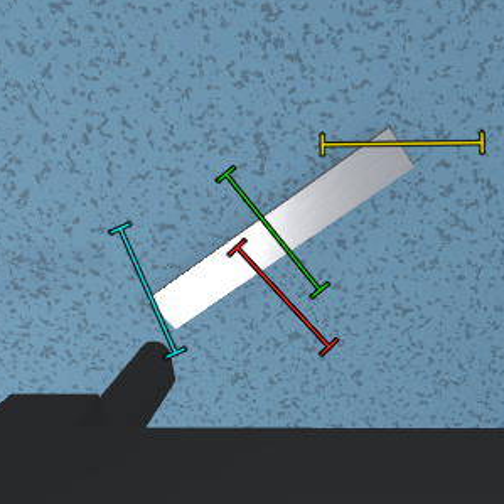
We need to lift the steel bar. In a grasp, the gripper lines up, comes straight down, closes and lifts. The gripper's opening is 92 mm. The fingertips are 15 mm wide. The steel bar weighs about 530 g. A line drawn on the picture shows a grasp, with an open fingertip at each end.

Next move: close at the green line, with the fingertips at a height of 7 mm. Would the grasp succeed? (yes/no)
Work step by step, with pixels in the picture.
Open fingertips: (226, 174) and (319, 290)
Way in: clear.
The fingers overlap it by 7 mm from their tips.
Width at the pads: 25 mm
Once gripped, the pads press on it head-on.
Weight: about 530 g
Center of mass: (275, 234), 1 mm horizontally from the middle of where it's gripped
The pads can hold that.
Answer: yes
